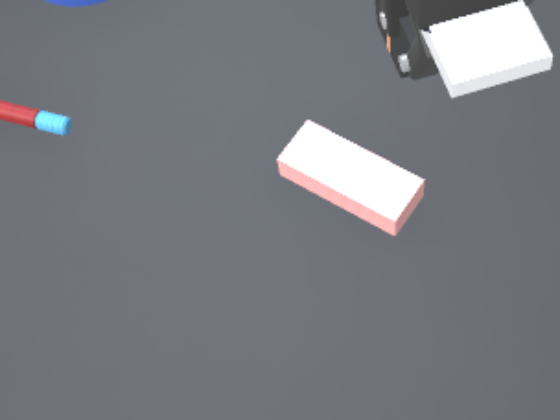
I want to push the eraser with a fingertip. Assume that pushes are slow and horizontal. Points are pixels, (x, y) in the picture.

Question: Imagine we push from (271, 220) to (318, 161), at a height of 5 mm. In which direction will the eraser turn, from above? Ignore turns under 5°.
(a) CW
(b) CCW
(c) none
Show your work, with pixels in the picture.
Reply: In the picture, it goes mostly up.
The center of mass is at (350, 177).
The push's line passes left of the center of mass.
Pushing up, left of the center of mass, turns it clockwise.
Answer: a
